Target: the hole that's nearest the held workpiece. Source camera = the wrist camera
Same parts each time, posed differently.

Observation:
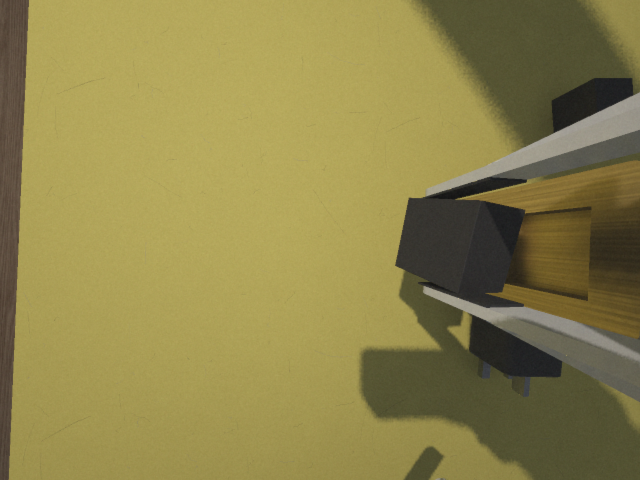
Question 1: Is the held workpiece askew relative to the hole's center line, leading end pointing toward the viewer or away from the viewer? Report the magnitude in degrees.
15° away
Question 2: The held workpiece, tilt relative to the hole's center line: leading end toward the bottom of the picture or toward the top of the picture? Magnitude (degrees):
2° down
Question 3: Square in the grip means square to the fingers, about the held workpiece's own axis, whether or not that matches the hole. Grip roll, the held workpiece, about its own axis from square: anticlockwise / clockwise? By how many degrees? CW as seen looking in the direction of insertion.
11° clockwise

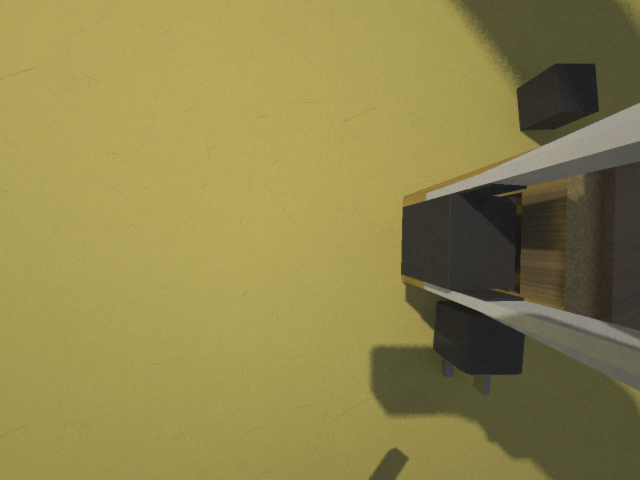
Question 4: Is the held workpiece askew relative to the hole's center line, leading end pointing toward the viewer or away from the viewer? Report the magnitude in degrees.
0°
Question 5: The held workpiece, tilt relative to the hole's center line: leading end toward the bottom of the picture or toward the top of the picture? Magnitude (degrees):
0°
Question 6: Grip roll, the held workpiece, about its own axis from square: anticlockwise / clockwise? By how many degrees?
0°

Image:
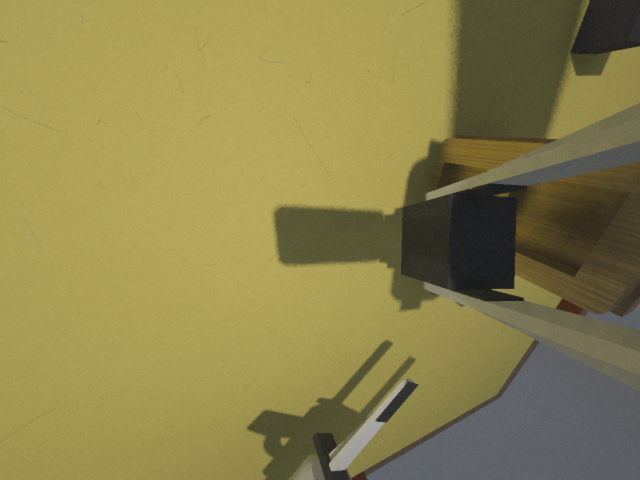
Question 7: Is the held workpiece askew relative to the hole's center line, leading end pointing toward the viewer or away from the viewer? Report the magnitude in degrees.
12° toward
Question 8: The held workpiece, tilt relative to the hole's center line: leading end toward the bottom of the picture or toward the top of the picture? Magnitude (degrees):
10° down
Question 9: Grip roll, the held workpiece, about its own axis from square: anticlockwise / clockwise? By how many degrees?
0°

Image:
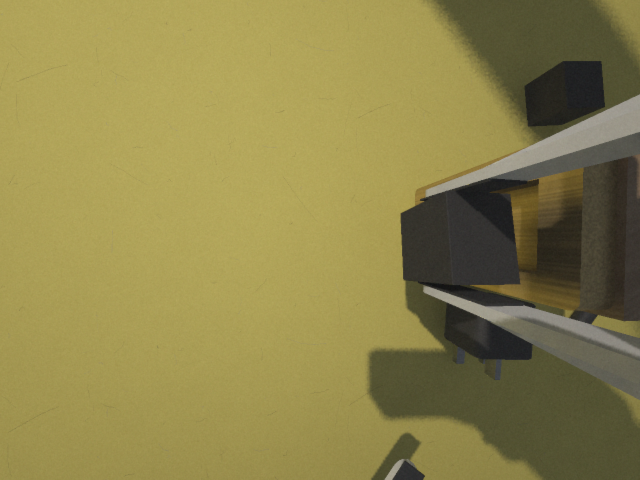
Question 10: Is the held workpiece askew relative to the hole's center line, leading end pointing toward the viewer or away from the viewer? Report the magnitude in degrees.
0°
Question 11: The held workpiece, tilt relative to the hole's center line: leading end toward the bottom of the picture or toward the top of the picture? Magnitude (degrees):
0°
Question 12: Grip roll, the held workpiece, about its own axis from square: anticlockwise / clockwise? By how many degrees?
8° anticlockwise

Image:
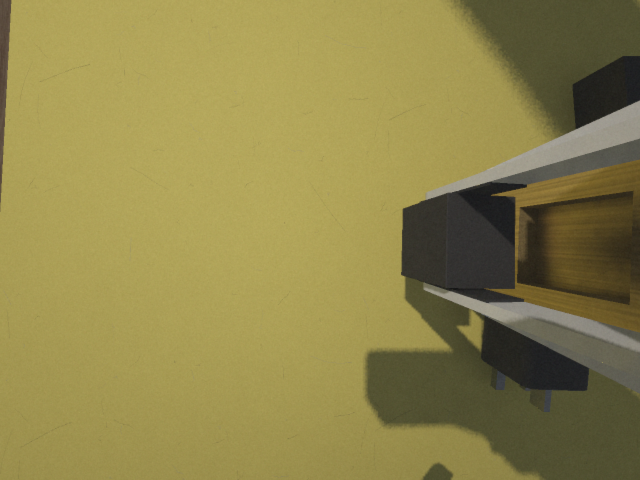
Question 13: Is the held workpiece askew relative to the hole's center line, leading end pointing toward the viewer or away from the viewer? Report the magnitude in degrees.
0°
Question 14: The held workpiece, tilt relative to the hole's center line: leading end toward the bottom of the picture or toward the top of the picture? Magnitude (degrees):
0°
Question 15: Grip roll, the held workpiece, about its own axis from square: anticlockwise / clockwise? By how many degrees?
2° anticlockwise

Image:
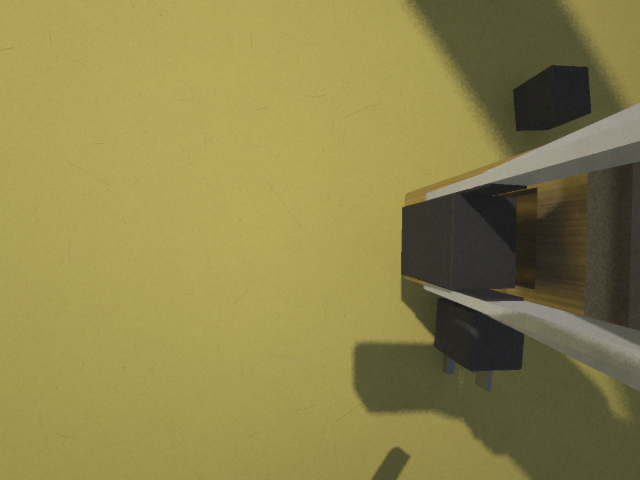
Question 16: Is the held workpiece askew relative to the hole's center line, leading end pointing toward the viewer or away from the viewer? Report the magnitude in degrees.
1° toward
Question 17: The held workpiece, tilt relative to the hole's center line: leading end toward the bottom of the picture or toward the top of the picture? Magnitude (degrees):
0°
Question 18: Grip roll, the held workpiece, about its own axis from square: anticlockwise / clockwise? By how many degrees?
0°

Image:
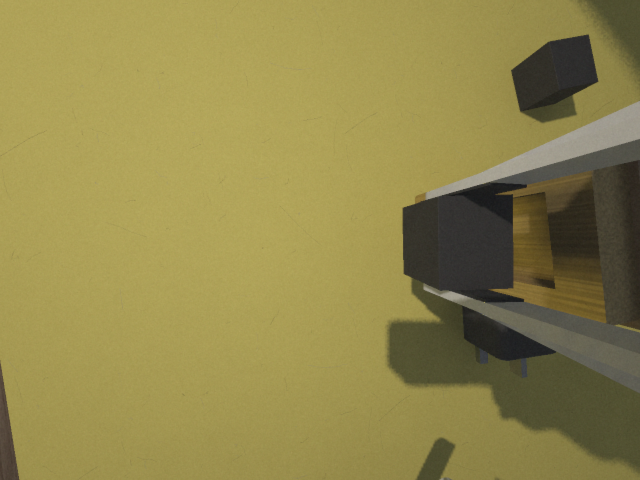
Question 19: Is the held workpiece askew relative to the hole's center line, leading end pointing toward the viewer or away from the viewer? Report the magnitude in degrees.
6° toward
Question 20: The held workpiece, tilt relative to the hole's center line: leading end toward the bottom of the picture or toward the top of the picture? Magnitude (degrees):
7° down
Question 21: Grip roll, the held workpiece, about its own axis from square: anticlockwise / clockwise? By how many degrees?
1° clockwise

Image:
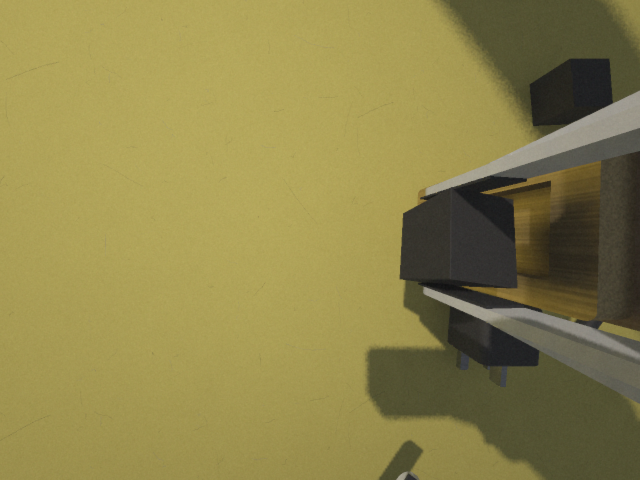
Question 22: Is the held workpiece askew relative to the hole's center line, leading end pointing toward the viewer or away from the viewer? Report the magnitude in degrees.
0°
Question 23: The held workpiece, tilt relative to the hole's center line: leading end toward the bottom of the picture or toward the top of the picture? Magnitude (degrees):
8° down
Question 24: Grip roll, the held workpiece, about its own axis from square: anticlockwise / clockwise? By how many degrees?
10° anticlockwise
